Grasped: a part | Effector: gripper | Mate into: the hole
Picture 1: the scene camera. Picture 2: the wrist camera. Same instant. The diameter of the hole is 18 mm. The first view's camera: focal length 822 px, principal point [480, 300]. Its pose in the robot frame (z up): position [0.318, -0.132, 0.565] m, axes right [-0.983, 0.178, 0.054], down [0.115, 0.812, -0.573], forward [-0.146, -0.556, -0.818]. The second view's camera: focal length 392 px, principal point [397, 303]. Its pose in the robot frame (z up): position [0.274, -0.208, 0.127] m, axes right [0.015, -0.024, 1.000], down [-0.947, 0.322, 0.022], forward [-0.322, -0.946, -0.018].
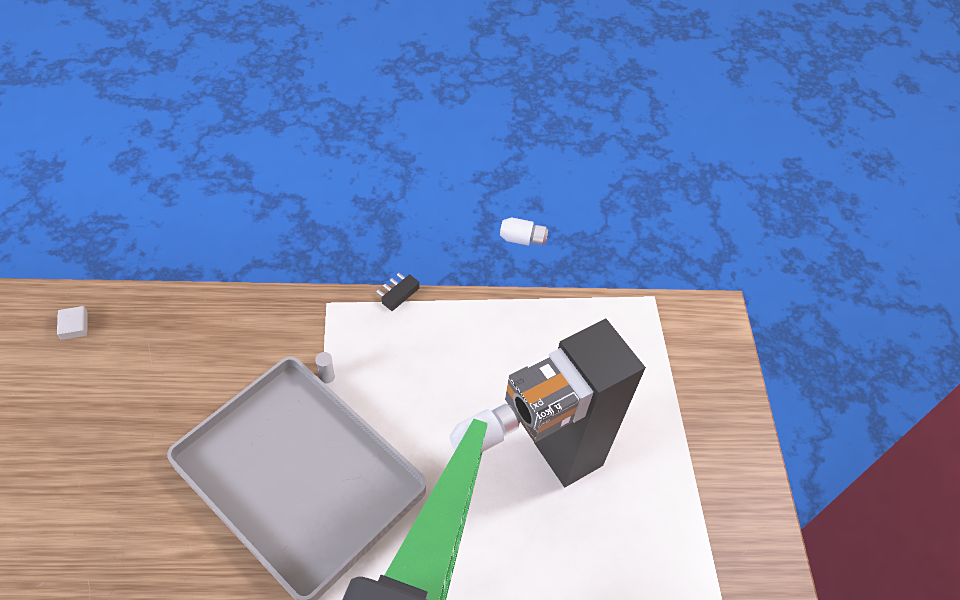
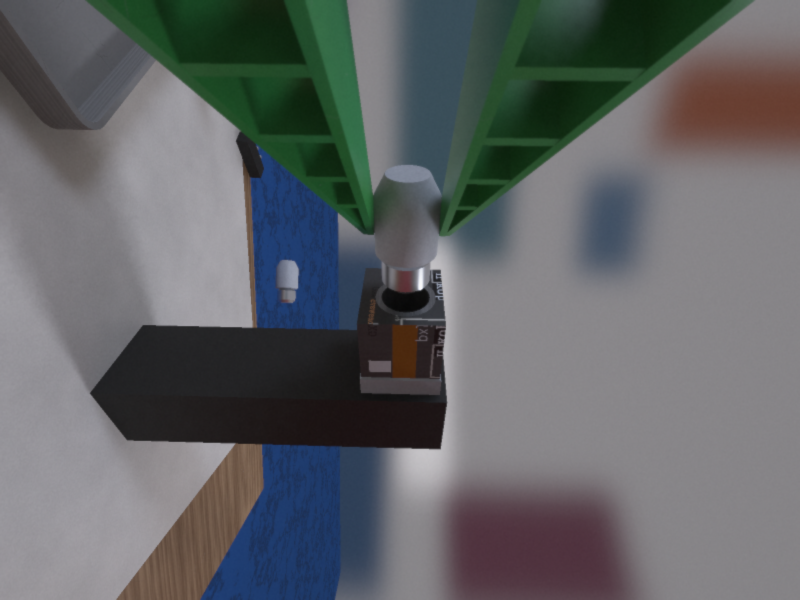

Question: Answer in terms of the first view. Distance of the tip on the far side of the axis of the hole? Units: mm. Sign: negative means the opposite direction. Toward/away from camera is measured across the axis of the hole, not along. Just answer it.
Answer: 0.2

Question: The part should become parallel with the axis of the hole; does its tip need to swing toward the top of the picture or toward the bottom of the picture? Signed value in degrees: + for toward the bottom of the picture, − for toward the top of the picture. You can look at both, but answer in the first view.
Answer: 0

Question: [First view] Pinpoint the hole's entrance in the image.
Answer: [523, 410]

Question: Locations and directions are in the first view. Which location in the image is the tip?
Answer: [514, 414]

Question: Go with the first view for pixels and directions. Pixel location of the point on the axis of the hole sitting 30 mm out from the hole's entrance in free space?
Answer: [480, 432]

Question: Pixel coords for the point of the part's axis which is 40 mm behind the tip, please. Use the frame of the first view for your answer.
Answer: [456, 445]

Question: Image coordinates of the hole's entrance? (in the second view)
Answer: [405, 296]

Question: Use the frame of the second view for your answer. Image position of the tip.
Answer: [405, 283]

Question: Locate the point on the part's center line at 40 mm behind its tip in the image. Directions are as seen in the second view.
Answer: [407, 175]

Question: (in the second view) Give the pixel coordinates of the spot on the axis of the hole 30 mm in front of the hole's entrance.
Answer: [407, 224]

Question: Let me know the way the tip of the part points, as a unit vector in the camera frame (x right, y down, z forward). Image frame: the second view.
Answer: [-0.01, 0.77, 0.64]

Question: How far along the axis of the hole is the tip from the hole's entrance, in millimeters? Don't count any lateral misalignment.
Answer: 6.1 mm

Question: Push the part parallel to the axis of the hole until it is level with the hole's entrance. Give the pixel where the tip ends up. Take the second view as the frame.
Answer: [405, 296]

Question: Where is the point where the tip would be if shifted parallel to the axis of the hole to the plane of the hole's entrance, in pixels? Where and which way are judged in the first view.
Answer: [523, 410]
